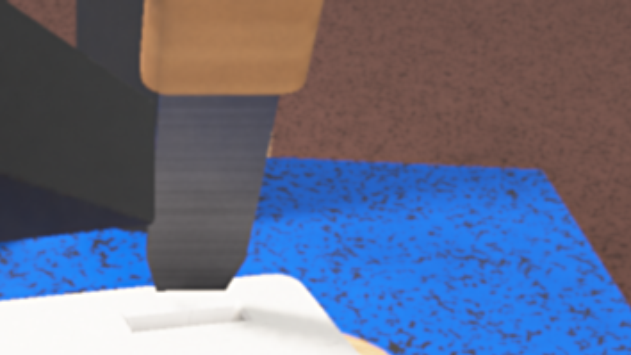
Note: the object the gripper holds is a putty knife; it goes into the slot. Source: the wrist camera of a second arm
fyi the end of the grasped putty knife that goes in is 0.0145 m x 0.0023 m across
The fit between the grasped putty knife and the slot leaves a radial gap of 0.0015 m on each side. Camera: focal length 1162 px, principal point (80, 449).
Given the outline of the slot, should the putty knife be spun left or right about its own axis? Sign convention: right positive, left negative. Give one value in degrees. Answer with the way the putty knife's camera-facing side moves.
13
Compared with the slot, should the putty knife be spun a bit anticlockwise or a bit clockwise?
anticlockwise
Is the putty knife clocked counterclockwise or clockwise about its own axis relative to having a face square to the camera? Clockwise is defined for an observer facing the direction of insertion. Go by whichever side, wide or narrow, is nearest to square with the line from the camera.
counterclockwise
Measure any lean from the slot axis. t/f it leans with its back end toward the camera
true
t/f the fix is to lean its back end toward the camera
false
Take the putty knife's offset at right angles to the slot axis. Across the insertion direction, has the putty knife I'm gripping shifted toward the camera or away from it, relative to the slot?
It has shifted away from the camera.
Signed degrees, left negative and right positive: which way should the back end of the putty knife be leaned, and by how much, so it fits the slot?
-2°
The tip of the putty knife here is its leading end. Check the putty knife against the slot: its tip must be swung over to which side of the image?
Right
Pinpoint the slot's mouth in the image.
(186, 315)
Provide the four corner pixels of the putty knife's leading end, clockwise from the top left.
(155, 286), (225, 285), (226, 291), (155, 292)
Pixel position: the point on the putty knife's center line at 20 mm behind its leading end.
(204, 194)
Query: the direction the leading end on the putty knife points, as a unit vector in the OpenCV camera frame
[-0.01, 0.52, 0.85]
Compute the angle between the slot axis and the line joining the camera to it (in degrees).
60 degrees
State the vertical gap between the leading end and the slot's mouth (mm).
2.7 mm
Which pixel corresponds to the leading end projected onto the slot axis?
(187, 299)
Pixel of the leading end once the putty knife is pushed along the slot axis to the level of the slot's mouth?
(189, 304)
